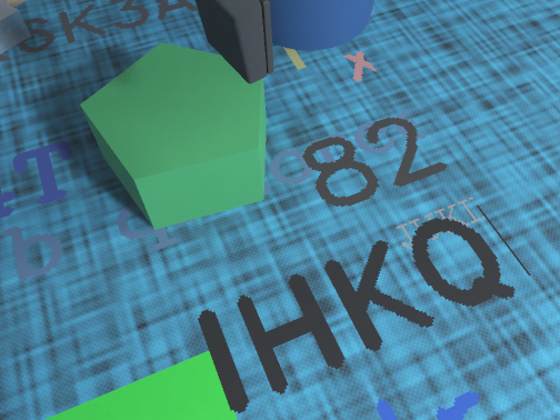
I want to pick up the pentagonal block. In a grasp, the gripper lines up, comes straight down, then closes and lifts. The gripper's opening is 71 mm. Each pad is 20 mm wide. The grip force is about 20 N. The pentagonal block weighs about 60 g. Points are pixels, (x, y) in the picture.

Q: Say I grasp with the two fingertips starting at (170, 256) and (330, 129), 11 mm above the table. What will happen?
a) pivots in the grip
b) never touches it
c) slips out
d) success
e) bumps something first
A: c
